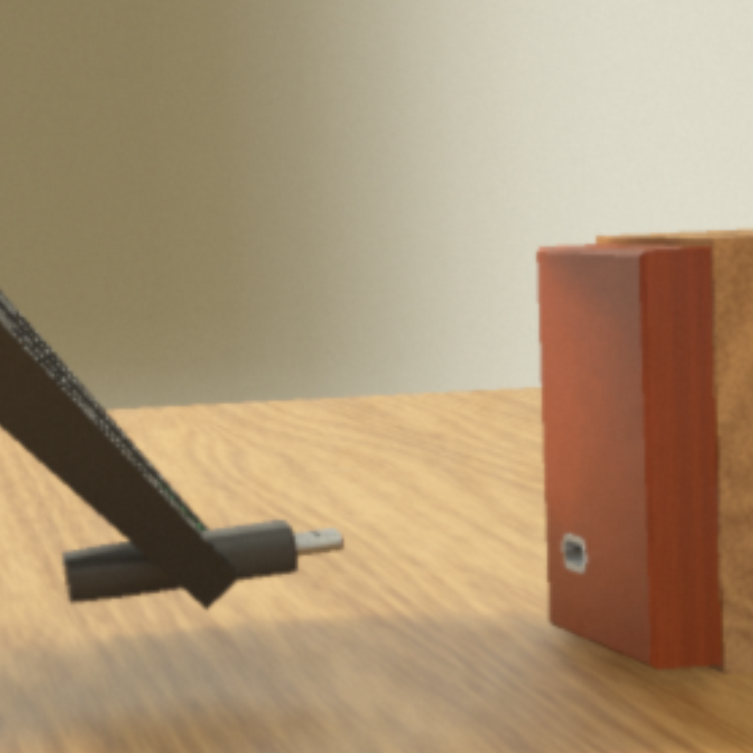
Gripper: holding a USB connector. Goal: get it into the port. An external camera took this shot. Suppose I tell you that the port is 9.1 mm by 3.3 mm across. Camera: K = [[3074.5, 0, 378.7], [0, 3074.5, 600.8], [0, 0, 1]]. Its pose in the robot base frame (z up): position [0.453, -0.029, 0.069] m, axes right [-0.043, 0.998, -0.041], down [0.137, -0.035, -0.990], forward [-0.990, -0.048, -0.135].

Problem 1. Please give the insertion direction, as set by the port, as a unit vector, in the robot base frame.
[-0.29, 0.96, 0.00]
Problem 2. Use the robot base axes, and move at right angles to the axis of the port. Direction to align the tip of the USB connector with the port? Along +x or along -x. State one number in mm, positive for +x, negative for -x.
-0.1
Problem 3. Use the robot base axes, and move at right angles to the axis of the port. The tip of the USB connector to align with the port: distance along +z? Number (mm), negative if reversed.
-4.5
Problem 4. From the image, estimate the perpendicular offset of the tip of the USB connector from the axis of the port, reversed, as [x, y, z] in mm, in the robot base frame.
[-0.1, 0.0, -4.5]
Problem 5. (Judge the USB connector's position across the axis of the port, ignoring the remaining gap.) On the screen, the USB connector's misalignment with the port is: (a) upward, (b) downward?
(a) upward
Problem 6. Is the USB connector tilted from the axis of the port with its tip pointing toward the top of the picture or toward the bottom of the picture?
Up
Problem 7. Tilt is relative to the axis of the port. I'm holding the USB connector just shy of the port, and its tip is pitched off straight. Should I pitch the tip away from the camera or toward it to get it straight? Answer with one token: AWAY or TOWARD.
AWAY
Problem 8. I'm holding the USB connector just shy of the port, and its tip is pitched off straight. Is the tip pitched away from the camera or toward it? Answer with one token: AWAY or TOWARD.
TOWARD
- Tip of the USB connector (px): [339, 538]
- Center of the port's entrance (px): [574, 553]
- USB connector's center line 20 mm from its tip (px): [201, 558]
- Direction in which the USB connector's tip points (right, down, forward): [0.98, -0.14, 0.14]
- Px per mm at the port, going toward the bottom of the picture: 6.9
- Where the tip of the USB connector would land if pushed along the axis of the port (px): [573, 522]
